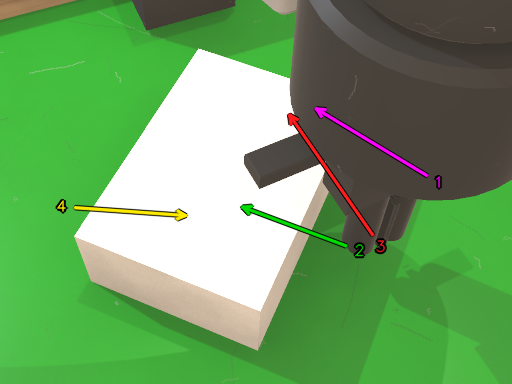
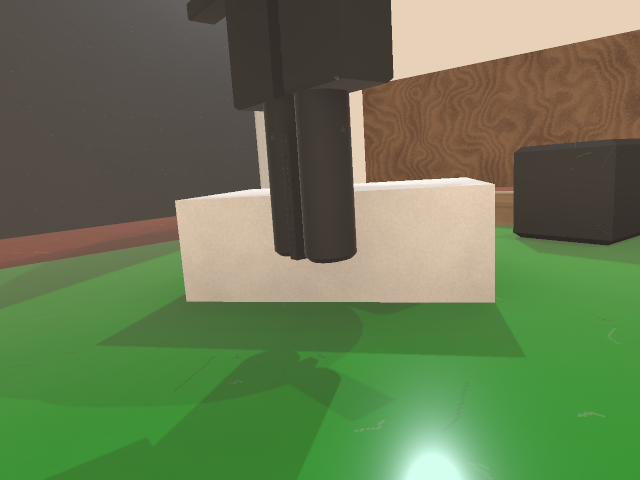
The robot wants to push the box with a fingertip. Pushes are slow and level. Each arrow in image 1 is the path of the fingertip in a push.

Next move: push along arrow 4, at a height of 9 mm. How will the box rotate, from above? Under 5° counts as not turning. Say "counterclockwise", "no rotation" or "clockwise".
counterclockwise
